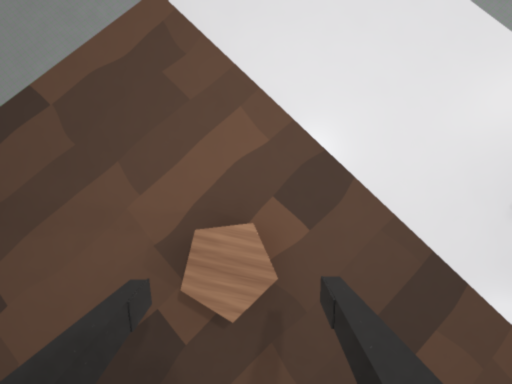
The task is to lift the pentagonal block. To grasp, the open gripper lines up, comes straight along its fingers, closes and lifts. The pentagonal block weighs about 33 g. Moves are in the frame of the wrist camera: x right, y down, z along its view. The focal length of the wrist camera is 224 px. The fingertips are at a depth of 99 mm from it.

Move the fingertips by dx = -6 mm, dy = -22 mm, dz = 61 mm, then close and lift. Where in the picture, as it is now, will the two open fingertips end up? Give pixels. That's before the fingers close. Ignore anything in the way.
(182, 222) and (287, 220)

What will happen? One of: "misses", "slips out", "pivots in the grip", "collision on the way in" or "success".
success

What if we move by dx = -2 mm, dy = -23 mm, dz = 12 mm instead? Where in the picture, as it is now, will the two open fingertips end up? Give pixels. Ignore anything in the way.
(159, 234) and (309, 231)

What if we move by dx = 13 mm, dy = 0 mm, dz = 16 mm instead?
(189, 277) and (335, 275)

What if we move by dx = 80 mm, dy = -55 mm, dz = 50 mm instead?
(306, 175) and (419, 173)

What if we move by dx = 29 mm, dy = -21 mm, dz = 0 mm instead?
(217, 244) and (386, 242)

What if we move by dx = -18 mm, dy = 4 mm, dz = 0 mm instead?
(109, 301) and (278, 298)

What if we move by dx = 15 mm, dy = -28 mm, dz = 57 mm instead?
(210, 214) and (317, 212)

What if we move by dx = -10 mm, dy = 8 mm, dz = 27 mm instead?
(155, 284) and (289, 282)

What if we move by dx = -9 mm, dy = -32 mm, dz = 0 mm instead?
(129, 219) and (299, 216)
